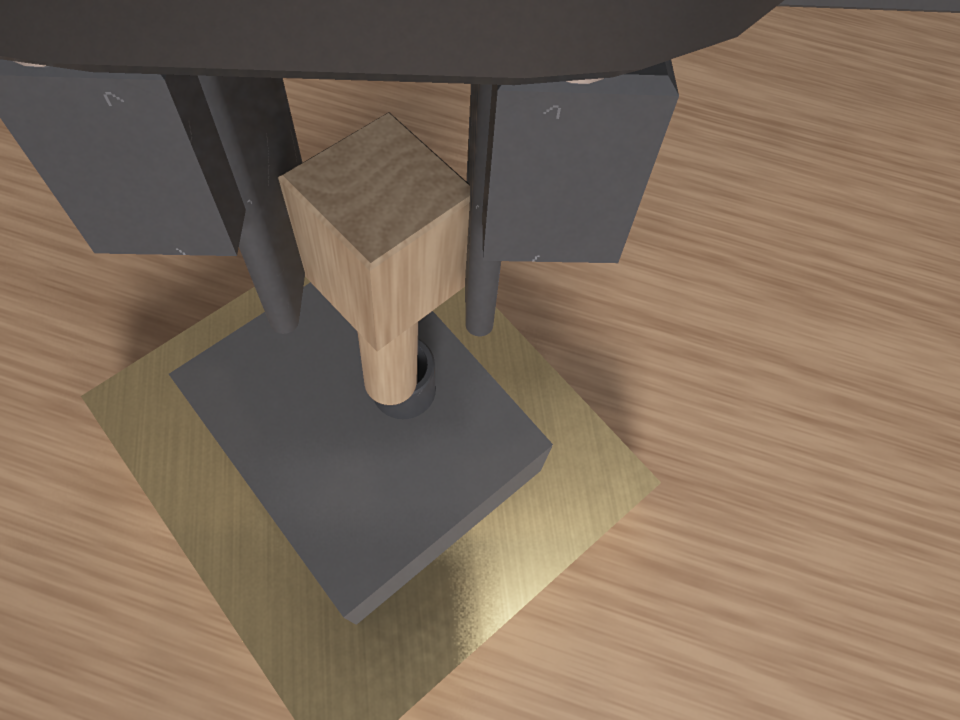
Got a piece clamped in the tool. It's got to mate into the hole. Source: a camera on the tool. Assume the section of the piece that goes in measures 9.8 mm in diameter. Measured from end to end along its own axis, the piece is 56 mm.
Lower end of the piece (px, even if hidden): (390, 382)
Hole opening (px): (400, 364)
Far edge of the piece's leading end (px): (387, 363)
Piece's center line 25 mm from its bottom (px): (387, 316)
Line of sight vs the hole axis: 24°
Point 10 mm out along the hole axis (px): (397, 343)
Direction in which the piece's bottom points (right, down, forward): [-0.09, 0.44, 0.89]
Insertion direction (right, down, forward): [-0.04, 0.40, 0.91]
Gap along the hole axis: 6.6 mm
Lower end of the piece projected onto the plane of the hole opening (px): (392, 395)
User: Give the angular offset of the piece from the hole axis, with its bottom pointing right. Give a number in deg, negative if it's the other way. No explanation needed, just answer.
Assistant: -3
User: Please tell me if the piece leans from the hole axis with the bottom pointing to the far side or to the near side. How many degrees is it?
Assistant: 2° to the near side
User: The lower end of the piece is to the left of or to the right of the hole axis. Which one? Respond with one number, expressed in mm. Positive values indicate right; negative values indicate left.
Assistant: -2.5
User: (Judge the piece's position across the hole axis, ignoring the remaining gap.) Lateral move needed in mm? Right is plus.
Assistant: 2.5 mm
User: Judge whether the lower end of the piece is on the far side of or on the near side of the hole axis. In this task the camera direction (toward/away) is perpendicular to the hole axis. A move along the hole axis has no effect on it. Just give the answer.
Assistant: Near side
